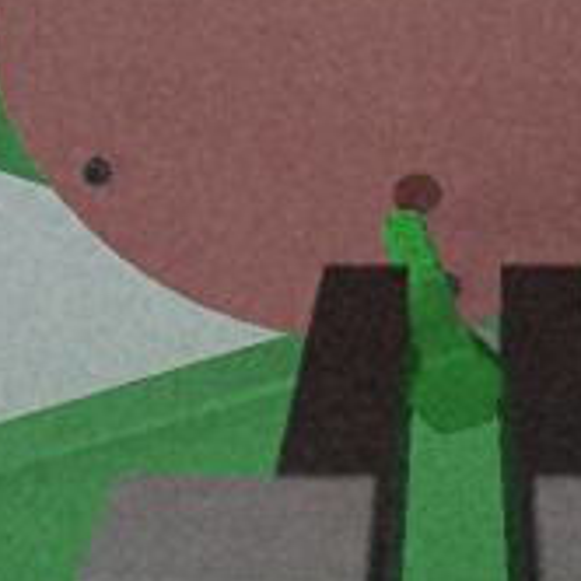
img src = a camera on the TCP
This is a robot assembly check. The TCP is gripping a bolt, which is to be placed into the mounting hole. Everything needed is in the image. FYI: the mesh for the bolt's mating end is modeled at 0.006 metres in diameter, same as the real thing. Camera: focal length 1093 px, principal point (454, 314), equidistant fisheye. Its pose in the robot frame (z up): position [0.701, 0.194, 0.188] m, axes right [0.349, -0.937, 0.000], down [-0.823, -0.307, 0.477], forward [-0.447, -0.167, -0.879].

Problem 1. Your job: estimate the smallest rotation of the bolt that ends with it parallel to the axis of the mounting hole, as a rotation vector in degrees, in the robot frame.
[-9, -4, 0]
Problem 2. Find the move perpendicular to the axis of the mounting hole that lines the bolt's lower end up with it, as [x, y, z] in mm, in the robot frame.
[3.2, -0.7, 0.0]
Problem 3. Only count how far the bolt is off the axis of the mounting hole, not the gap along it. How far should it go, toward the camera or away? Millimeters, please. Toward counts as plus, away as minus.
+3 mm
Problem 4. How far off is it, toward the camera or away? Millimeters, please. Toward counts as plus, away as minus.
-3 mm
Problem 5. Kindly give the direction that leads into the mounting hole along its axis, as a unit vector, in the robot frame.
[0.00, 0.00, -1.00]
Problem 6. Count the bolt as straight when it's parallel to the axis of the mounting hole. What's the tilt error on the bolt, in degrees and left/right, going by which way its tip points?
10° left
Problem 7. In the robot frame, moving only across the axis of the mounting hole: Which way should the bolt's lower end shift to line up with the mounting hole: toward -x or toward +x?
+x
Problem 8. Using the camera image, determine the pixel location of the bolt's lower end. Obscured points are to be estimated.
(404, 228)
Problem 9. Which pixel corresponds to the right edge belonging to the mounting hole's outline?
(442, 198)
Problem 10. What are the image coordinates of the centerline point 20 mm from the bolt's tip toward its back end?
(426, 295)
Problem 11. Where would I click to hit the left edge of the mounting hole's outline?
(393, 193)
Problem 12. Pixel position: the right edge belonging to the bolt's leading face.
(425, 229)
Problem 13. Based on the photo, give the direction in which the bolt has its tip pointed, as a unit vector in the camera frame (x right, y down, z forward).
[-0.17, -0.47, 0.87]
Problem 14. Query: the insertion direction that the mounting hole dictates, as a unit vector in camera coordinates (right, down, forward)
[0.00, -0.48, 0.88]
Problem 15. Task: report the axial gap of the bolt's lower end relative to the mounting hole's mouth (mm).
5
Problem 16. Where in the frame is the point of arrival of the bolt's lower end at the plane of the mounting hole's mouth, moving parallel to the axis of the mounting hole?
(405, 214)
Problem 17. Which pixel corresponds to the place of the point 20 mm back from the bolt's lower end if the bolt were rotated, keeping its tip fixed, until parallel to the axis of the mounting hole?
(397, 297)
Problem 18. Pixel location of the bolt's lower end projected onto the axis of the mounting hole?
(416, 209)
